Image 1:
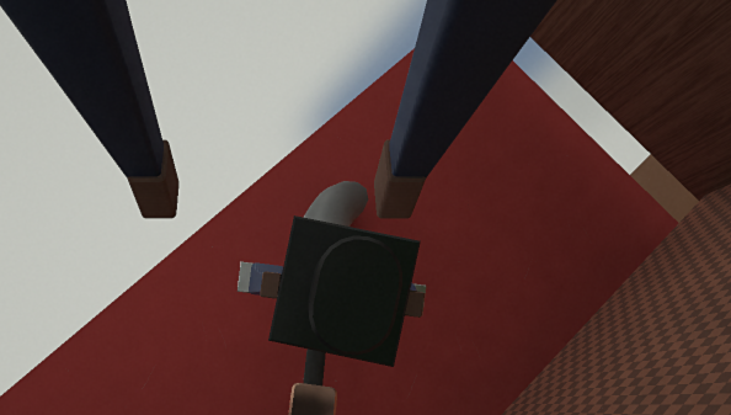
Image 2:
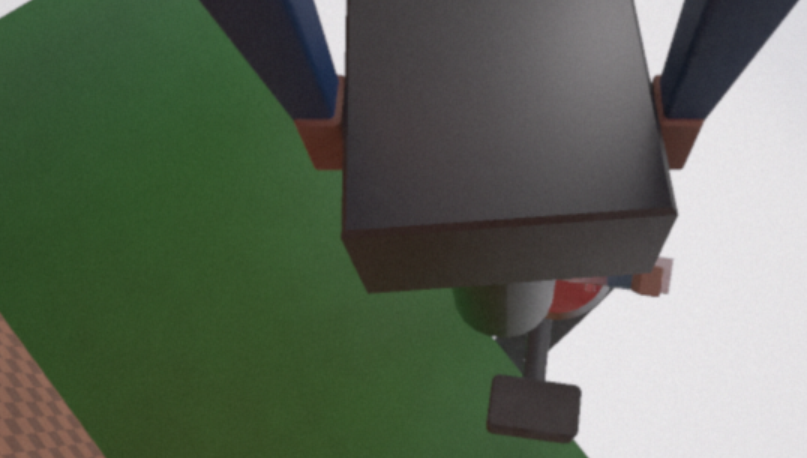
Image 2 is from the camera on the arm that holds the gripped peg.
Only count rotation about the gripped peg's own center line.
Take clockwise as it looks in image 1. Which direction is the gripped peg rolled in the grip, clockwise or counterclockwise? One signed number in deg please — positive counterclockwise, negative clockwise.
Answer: -4
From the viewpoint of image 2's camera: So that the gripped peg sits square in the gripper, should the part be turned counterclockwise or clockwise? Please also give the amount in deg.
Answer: Clockwise, 4 deg
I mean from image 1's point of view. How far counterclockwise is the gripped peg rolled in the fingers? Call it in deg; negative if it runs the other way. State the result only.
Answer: -4
